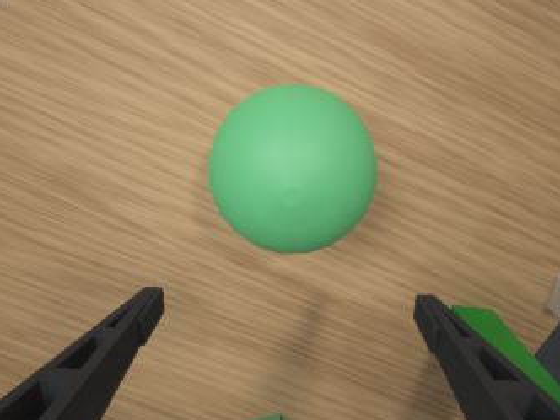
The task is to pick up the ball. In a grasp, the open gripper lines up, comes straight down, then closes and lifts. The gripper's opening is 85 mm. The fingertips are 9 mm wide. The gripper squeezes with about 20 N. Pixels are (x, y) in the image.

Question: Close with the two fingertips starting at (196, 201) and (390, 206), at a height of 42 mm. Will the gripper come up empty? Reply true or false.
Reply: false
